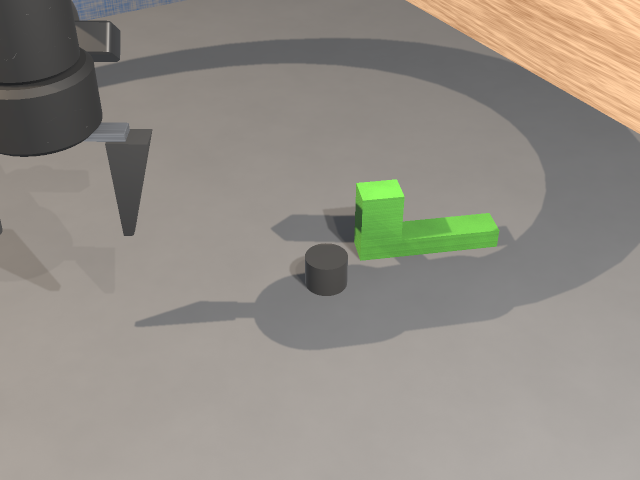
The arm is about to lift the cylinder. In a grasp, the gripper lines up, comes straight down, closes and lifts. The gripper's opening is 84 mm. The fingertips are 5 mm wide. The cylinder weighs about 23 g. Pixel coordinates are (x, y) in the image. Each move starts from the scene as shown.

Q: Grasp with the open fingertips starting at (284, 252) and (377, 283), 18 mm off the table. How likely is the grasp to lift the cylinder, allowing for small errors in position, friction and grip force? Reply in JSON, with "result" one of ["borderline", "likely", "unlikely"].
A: {"result": "likely"}

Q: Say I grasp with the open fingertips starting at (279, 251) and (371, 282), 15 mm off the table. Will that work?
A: Yes.

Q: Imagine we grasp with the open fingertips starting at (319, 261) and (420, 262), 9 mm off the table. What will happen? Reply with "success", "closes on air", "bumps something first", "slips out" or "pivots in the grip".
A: bumps something first

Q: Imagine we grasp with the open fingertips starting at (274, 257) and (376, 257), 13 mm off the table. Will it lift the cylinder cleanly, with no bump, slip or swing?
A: No.

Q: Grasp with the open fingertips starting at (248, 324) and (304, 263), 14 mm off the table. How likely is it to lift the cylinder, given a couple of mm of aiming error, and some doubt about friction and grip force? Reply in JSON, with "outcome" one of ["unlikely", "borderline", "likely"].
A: {"outcome": "unlikely"}

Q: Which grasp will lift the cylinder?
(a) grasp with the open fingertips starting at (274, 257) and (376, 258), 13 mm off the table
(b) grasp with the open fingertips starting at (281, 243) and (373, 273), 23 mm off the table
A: (b)
